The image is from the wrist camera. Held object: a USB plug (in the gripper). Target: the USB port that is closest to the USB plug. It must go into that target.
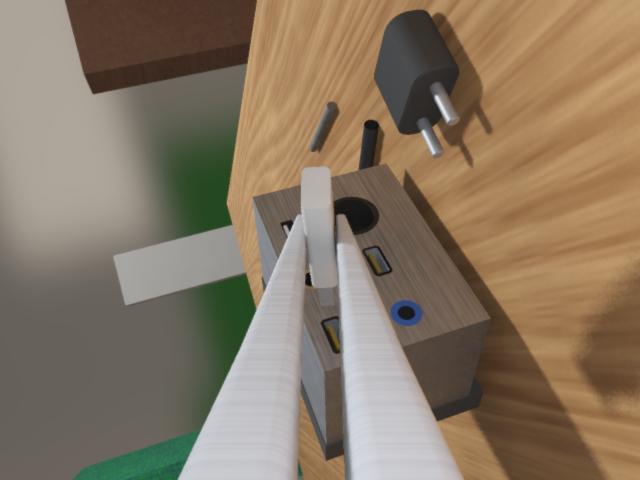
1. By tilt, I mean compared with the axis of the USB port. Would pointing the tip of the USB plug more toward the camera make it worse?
No

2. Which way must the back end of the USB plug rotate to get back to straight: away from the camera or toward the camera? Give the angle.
Away from the camera, 5°

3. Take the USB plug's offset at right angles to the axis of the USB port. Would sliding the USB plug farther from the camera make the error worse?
Yes

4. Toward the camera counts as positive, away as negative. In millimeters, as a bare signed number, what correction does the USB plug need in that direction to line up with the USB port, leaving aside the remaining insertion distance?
3

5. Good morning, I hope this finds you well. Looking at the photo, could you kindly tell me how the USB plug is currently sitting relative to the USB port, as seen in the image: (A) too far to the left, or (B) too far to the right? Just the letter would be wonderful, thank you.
A

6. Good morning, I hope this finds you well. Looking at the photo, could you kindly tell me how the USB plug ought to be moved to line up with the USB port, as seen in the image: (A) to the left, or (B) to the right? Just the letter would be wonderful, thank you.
B

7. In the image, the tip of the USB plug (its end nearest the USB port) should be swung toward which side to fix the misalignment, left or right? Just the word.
left

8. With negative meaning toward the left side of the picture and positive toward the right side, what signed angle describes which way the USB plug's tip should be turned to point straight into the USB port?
-3°

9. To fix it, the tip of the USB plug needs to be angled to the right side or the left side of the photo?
It needs to be angled to the left side.

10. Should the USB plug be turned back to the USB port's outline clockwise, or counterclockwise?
counterclockwise

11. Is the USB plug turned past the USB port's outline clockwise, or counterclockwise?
clockwise
